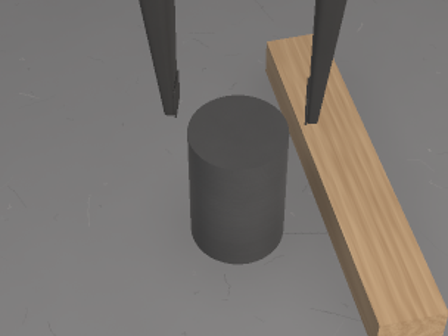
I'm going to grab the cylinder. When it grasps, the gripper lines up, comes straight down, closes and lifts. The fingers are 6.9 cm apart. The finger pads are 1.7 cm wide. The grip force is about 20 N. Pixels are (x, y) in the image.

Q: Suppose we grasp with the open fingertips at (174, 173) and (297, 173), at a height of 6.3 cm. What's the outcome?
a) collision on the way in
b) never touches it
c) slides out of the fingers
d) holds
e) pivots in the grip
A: d
